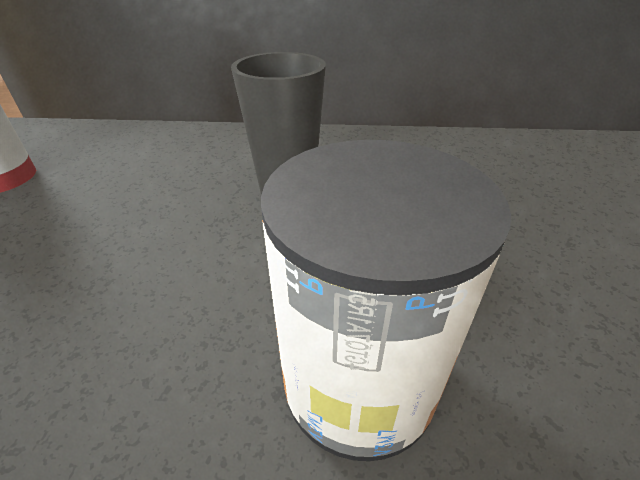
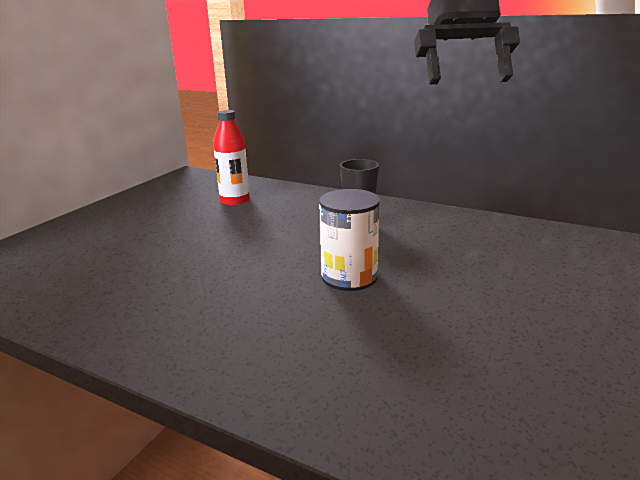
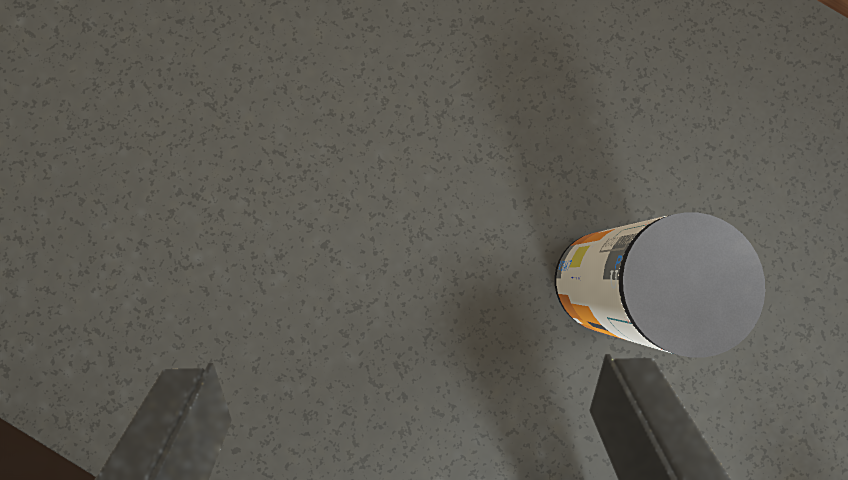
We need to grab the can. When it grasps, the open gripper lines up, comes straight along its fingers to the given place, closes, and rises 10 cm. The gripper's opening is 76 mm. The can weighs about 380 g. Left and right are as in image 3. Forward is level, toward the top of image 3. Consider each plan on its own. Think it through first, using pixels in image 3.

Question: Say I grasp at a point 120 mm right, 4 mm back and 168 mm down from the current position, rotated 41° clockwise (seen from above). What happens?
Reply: Open fingertips: (567, 279) and (667, 365)
Their height above the table: 75 mm
Way in: clear.
The fingers overlap it by 18 mm from their tips.
They meet a corner or a slope.
That's too steep for friction to hold.
Answer: It slips out as the fingers close.

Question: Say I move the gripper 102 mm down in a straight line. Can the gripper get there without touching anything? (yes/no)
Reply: Path of the gripper's tip: (412, 387) to (411, 328)
Height above the table: 243 mm to 141 mm
Nothing is in the way.
Answer: yes
